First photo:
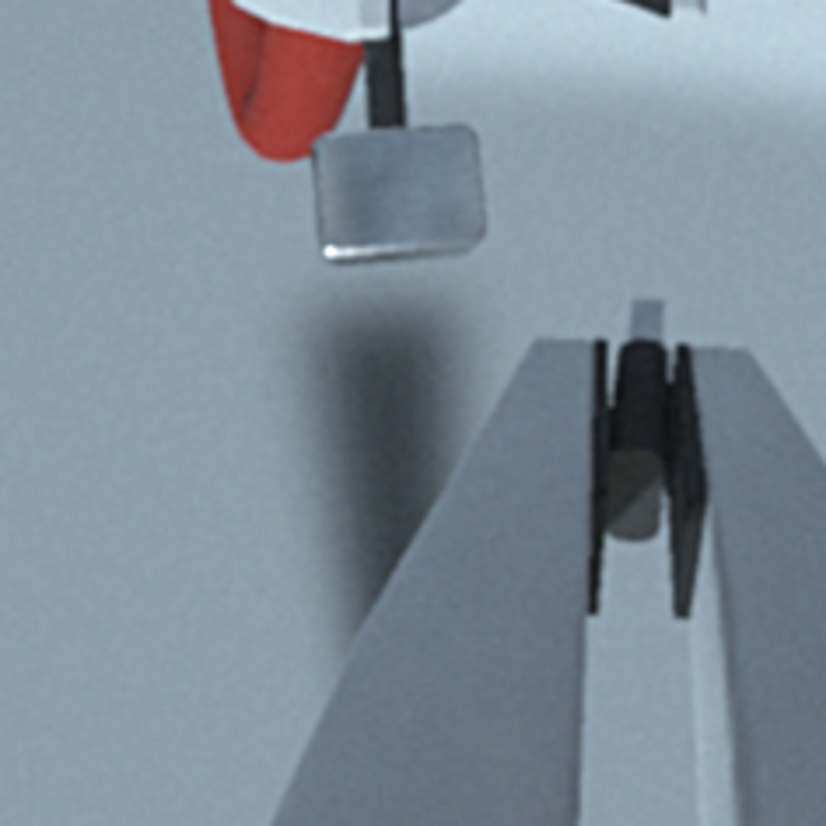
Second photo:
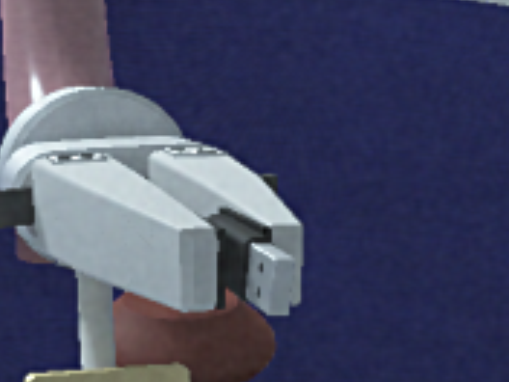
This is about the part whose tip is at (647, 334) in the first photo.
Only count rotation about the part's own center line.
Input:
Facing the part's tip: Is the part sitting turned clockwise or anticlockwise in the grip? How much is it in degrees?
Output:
Clockwise, 3.4°
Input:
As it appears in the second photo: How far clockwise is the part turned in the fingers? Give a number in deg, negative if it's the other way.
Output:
3.4
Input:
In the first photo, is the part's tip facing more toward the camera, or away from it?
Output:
Away
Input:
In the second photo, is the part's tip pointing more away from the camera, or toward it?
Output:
Toward
